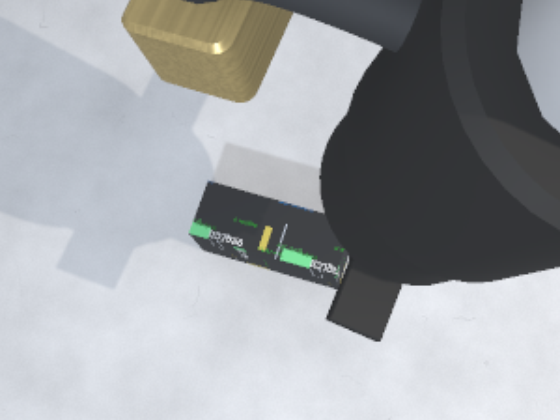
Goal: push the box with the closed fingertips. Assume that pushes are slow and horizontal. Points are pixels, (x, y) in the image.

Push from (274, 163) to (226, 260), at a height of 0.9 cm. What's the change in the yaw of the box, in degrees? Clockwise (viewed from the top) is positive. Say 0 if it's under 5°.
-58
